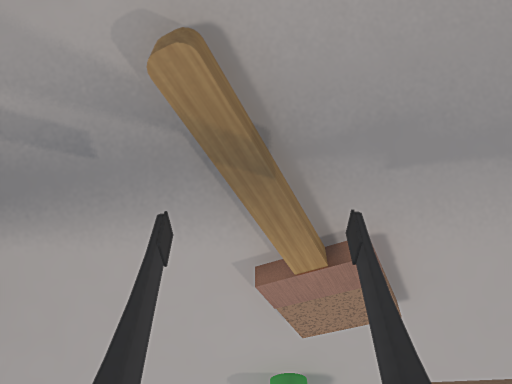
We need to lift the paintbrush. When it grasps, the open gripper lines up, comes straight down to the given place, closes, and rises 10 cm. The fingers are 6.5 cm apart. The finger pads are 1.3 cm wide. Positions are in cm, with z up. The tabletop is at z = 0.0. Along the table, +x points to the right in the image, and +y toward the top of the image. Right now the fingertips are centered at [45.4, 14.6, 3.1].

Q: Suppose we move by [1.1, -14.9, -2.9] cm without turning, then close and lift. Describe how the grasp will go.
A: The fingers miss it, and close on air.

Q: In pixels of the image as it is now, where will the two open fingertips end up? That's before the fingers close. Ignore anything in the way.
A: [227, 332] and [320, 331]
